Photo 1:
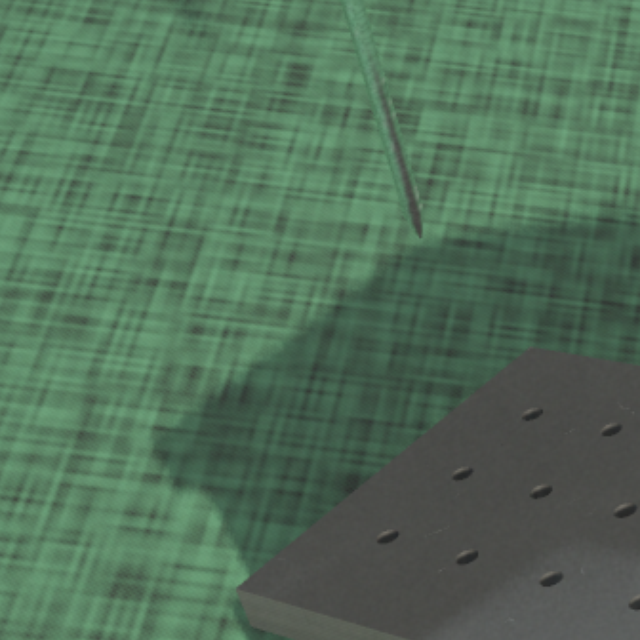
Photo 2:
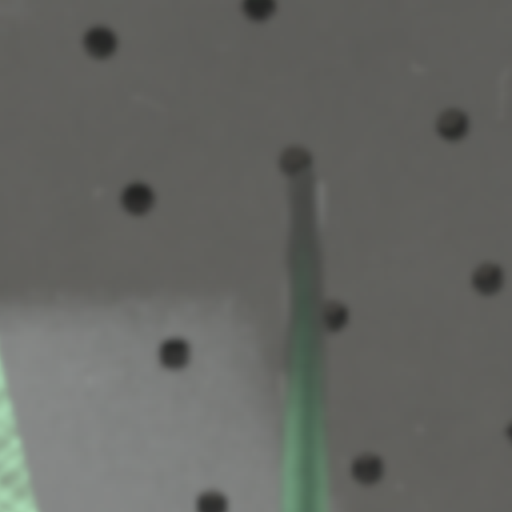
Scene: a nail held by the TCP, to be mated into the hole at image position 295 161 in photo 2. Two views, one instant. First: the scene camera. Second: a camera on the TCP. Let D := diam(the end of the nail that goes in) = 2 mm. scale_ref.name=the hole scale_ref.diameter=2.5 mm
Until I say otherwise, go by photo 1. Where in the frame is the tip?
[420, 237]
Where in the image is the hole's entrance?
[541, 491]
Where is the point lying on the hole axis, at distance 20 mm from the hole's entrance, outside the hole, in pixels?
[483, 327]
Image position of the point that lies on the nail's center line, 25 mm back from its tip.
[359, 27]
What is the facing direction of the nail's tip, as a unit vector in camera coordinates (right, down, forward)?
[0.16, 0.79, 0.59]
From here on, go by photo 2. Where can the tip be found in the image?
[304, 167]
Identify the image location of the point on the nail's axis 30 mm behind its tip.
[304, 434]
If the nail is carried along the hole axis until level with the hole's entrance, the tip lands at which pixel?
[287, 84]
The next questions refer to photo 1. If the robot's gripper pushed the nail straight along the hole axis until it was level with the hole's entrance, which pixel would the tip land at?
[506, 479]
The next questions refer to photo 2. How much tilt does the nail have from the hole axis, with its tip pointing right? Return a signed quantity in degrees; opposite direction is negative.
2
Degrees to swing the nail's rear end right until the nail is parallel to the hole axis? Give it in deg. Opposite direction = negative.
2
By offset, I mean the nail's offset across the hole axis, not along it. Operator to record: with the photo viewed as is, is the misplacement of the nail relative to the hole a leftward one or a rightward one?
Leftward
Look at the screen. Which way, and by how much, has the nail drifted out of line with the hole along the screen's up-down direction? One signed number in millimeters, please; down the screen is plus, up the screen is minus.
-5.7 mm
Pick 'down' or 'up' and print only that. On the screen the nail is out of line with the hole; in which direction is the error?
up
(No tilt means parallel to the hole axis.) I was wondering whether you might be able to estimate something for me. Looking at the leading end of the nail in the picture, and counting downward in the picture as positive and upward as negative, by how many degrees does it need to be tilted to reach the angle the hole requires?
+12°
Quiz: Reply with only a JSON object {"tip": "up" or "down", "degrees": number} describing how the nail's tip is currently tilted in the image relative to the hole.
{"tip": "up", "degrees": 12}
